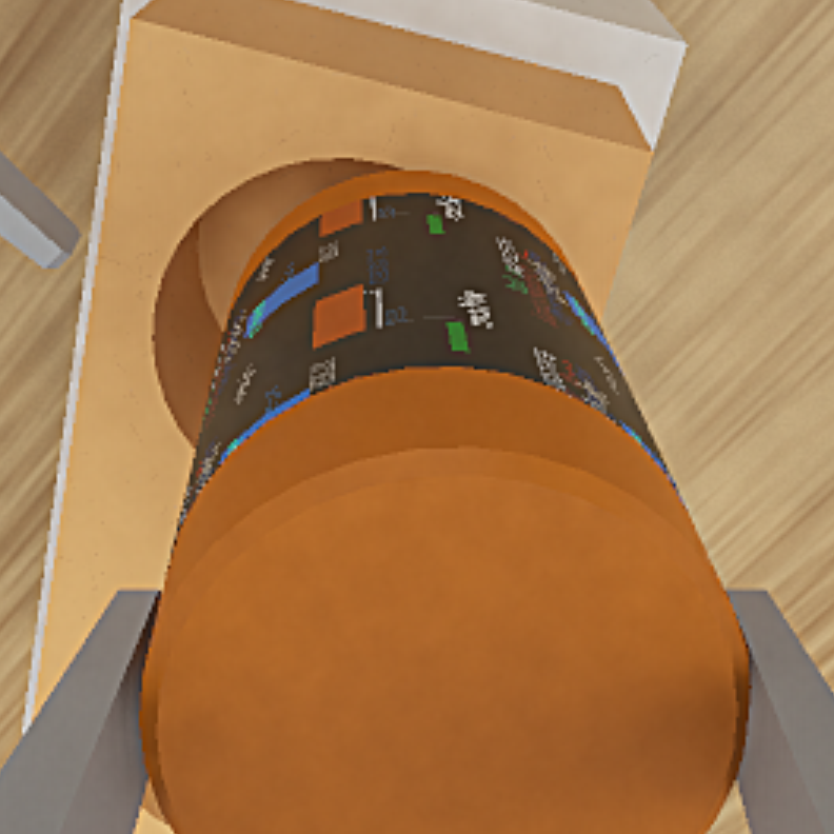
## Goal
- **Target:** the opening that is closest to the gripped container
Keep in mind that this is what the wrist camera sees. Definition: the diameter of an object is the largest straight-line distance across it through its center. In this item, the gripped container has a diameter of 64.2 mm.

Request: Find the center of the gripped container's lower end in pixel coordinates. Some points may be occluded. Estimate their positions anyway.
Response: (408, 350)
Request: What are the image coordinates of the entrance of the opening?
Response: (344, 351)
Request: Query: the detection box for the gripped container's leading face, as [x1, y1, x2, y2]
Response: [238, 180, 576, 504]
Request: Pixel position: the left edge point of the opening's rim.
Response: (152, 328)
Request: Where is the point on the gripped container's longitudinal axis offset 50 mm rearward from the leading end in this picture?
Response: (420, 461)
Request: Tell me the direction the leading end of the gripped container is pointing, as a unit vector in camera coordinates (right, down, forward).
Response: [-0.05, -0.46, 0.88]
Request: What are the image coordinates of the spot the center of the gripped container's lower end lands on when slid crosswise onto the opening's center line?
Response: (340, 374)
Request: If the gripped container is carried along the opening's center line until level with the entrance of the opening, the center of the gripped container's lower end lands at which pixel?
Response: (409, 328)
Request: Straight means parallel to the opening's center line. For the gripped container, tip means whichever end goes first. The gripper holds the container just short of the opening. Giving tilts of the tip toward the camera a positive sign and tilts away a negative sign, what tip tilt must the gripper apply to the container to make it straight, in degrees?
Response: +2°
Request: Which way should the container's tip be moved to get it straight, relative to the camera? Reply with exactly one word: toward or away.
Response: toward
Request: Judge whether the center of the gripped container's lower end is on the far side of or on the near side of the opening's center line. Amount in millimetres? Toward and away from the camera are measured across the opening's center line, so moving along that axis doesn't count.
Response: near side, 6.0 mm
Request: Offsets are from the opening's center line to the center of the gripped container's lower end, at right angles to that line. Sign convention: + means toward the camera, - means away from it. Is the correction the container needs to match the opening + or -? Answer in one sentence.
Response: The correction is -.
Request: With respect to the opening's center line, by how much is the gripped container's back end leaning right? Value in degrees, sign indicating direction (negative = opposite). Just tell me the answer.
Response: 3
